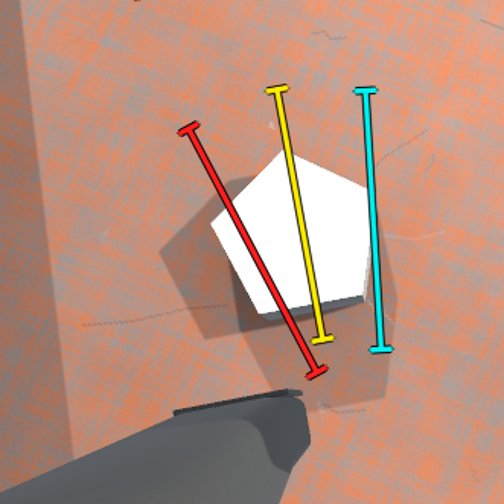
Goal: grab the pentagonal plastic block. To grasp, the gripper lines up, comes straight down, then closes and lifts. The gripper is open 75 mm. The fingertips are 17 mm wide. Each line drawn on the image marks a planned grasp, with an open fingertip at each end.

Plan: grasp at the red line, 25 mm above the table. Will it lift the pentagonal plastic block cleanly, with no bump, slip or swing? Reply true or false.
false
